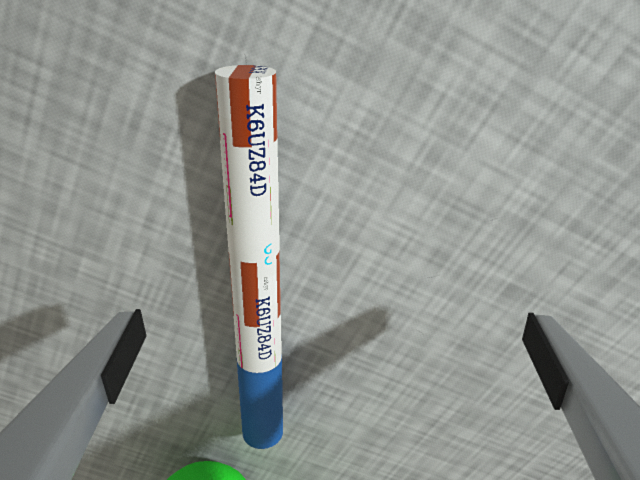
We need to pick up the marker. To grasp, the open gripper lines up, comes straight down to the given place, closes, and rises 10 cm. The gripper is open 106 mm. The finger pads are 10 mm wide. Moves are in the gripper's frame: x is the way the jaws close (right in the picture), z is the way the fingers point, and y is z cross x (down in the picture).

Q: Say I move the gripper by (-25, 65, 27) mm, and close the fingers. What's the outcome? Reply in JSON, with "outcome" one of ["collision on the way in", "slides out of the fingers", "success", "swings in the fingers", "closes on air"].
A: {"outcome": "success"}
